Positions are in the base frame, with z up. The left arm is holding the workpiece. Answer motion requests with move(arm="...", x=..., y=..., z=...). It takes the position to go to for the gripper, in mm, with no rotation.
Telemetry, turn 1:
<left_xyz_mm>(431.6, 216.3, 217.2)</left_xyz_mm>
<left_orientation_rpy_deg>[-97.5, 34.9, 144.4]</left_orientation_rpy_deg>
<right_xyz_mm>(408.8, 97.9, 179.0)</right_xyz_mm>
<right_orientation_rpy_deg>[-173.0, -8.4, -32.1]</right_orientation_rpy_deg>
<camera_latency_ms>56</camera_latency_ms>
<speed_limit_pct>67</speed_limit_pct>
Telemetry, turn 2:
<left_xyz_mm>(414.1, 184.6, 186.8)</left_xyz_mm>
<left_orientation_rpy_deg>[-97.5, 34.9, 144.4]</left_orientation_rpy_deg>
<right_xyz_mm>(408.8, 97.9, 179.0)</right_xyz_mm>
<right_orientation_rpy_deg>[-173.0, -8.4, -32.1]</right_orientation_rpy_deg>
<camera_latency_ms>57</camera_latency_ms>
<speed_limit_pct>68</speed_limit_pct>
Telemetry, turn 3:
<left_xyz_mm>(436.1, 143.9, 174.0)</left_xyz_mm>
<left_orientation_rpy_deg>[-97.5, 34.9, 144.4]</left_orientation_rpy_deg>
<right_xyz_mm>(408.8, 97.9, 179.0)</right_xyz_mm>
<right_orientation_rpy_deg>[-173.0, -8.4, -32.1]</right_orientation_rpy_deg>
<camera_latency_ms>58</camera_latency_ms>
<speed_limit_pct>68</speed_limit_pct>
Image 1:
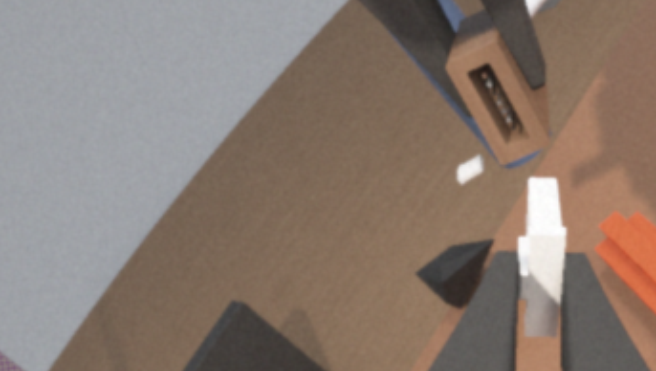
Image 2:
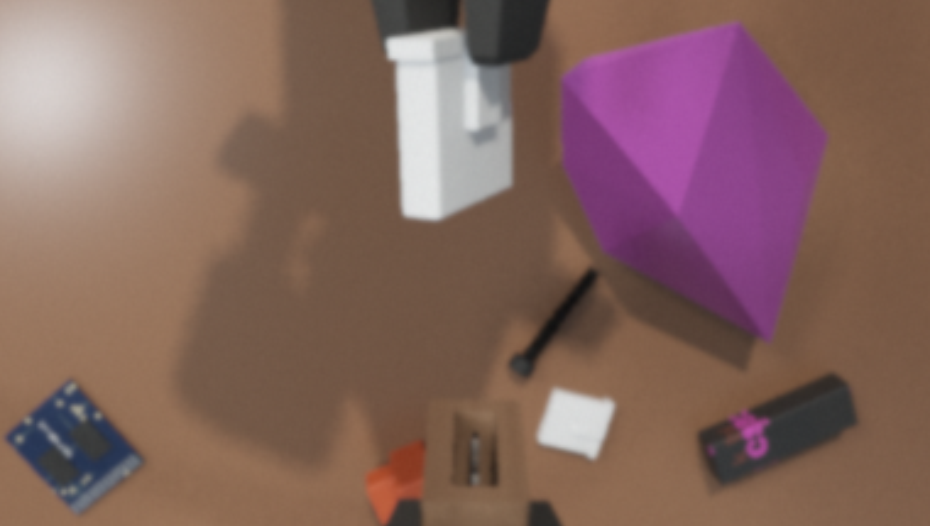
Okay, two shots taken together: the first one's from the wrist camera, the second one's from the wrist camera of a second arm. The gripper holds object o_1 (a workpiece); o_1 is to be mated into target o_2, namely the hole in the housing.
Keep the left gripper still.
move(arm="left", x=436.1, y=143.9, z=174.0)
